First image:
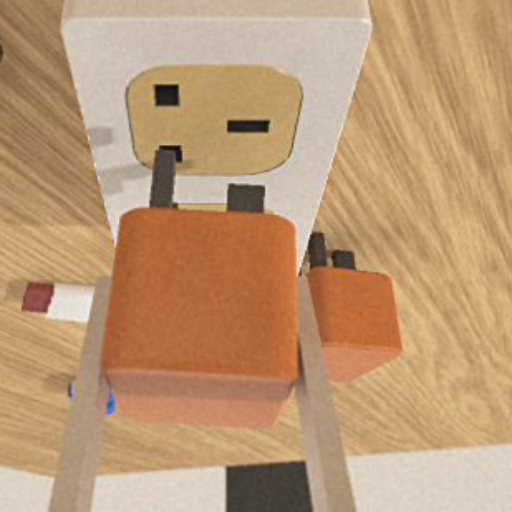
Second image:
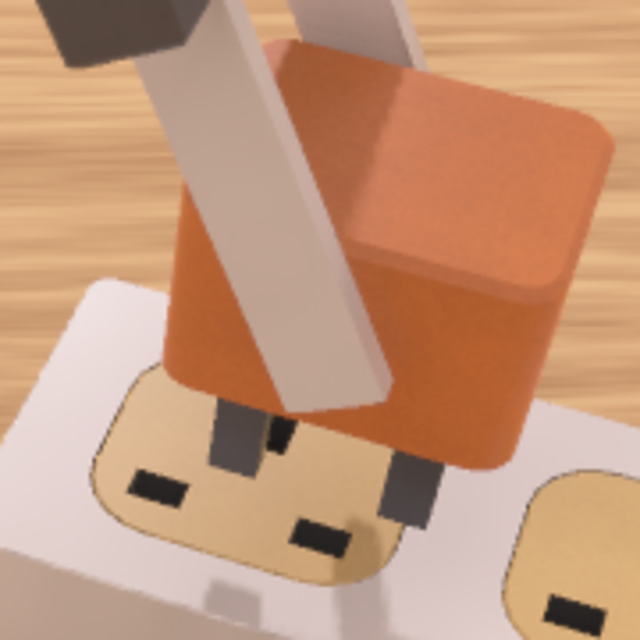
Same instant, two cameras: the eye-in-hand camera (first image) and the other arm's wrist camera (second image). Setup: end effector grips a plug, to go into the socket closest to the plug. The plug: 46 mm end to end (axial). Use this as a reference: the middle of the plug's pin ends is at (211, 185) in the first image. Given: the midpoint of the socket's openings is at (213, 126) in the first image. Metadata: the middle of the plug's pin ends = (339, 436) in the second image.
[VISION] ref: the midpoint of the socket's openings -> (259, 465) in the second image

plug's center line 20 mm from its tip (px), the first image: (206, 270)
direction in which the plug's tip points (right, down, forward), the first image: [0.06, -0.84, 0.54]
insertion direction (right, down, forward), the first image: [0.00, -0.84, 0.54]
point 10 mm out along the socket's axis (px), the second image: (270, 410)
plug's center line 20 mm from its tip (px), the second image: (365, 324)
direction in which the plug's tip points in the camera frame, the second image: [-0.01, 0.59, 0.81]
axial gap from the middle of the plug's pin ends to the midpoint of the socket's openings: 0.93 cm
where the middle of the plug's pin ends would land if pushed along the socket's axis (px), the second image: (327, 487)
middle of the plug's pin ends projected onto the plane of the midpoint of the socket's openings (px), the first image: (211, 150)
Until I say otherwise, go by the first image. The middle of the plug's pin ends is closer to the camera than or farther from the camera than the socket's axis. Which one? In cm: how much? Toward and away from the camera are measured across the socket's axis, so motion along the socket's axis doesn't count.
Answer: 0.95 cm farther
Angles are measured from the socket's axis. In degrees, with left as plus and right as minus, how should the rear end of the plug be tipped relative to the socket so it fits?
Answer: -4°
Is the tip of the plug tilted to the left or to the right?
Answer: The tip is tilted to the right.
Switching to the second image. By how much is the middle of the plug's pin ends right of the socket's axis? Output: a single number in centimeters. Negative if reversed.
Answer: 0.93
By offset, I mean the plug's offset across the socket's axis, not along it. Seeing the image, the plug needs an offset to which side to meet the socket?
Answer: The left
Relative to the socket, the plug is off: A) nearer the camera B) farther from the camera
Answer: A
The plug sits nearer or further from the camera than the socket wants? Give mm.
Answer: Nearer, 1.6 mm.
